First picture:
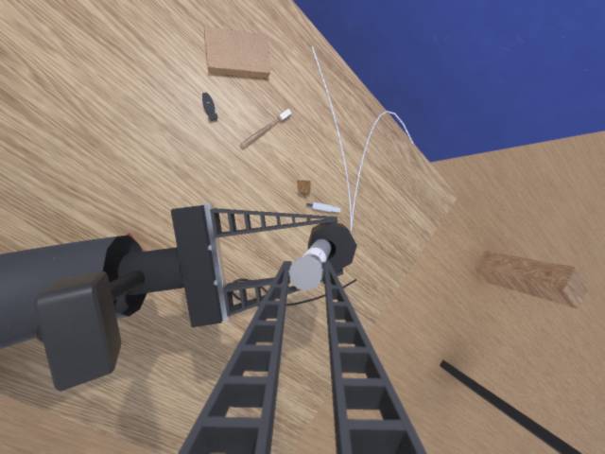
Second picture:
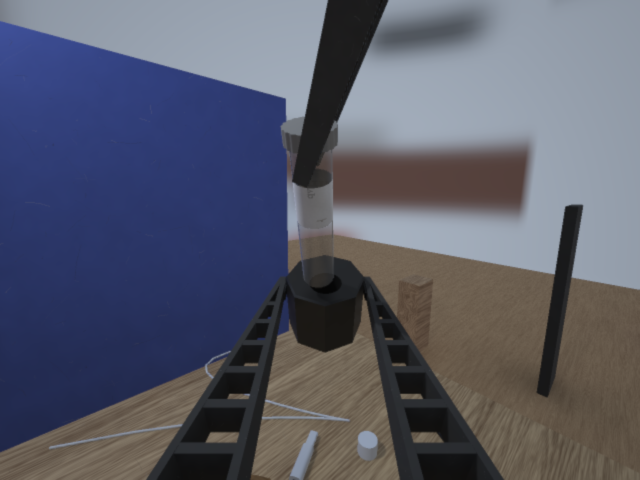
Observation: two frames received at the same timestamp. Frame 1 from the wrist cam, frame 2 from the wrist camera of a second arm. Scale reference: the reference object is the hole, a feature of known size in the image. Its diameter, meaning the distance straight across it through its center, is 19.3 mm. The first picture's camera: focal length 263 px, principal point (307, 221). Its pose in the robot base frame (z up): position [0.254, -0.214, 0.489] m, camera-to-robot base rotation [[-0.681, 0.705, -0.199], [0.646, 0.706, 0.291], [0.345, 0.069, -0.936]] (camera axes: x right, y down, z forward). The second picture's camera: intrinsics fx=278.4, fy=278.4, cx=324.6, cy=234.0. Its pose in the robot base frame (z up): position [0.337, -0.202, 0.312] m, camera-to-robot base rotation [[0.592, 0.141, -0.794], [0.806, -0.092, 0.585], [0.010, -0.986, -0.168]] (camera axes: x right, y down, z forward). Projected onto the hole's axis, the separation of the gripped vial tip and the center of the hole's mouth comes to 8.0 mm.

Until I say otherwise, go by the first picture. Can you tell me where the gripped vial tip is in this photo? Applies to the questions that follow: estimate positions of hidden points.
(321, 247)
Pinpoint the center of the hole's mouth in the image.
(326, 249)
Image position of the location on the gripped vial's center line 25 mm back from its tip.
(318, 253)
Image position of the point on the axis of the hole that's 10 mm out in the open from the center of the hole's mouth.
(326, 251)
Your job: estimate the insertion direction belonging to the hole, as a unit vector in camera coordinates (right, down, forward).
[0.00, -0.11, 0.99]
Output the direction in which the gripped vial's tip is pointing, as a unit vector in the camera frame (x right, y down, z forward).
[0.18, -0.10, 0.98]
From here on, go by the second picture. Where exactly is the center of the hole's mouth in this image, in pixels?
(325, 282)
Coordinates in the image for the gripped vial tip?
(318, 276)
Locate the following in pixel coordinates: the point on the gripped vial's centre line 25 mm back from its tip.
(316, 244)
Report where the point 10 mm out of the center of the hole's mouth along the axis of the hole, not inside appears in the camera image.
(325, 269)
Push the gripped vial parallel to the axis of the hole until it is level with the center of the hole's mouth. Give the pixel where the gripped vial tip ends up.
(318, 287)
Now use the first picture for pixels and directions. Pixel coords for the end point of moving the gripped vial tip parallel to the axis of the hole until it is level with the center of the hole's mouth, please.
(321, 246)
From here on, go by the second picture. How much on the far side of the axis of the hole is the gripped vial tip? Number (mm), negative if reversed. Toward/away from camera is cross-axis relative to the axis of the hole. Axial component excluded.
-4
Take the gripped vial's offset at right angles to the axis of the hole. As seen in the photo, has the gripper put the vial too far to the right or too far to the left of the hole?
It has put it too far to the left.
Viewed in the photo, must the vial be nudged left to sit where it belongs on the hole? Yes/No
No
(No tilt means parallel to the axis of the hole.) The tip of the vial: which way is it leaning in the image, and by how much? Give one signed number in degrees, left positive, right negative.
-2°
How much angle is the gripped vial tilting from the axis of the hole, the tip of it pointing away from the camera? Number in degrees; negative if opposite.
+10
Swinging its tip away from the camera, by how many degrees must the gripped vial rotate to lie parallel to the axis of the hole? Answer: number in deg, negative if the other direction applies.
-10
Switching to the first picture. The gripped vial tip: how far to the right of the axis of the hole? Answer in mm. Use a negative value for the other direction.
-5
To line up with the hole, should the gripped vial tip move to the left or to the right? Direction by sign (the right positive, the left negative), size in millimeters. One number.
+5
